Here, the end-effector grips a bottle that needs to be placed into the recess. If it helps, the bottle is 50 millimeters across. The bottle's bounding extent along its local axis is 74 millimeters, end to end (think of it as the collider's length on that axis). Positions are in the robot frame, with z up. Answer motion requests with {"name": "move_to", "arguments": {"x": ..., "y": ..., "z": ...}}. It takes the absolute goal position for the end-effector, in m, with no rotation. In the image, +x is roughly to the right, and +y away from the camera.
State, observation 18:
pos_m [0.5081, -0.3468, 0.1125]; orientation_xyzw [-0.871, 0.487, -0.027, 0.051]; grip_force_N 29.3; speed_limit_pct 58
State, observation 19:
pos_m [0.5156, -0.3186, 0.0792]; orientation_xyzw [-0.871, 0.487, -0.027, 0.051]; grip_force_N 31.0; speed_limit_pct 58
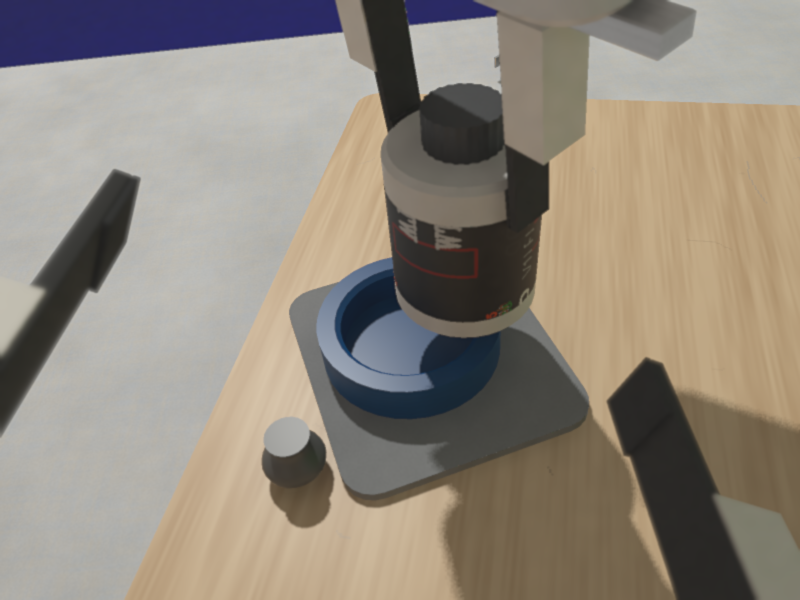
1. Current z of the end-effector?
0.0792 m
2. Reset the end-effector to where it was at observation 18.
{"name": "move_to", "arguments": {"x": 0.5081, "y": -0.3468, "z": 0.1125}}
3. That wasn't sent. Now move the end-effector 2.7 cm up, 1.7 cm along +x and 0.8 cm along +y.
{"name": "move_to", "arguments": {"x": 0.5326, "y": -0.3106, "z": 0.1062}}
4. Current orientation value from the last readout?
[-0.871, 0.487, -0.027, 0.051]
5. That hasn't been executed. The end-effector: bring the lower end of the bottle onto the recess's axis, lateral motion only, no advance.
{"name": "move_to", "arguments": {"x": 0.4940, "y": -0.3183, "z": 0.0792}}
